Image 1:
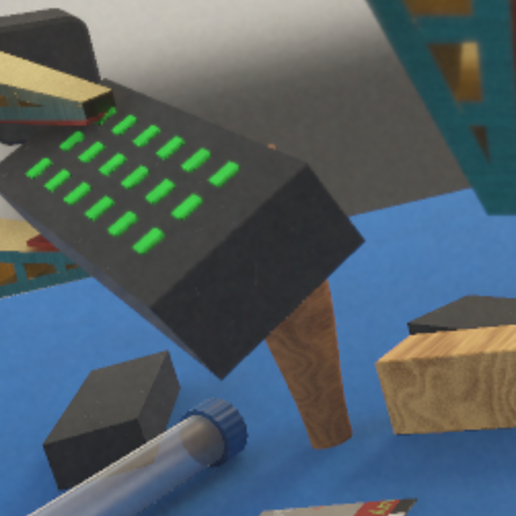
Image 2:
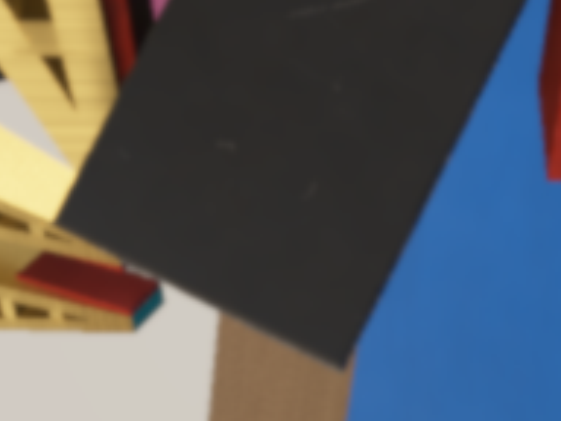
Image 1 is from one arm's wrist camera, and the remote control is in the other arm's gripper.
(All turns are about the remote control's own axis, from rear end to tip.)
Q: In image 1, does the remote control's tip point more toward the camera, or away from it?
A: toward
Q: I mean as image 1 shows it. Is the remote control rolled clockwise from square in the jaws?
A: no
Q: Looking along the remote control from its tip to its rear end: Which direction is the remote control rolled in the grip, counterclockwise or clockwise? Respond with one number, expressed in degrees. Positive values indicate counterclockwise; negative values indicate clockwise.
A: 27
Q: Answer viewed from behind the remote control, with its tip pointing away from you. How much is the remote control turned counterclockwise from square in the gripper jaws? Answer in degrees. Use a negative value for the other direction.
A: -27
